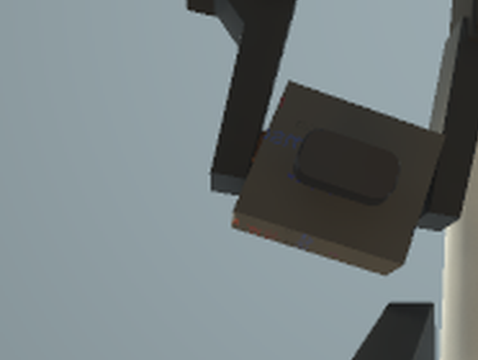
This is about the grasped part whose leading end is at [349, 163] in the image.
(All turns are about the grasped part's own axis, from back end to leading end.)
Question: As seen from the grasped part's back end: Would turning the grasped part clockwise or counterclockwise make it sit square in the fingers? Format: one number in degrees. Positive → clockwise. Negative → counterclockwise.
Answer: 8

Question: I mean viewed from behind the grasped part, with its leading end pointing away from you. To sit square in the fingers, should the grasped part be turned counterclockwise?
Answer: no

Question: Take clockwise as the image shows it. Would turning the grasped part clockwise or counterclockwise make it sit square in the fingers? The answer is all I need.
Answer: counterclockwise
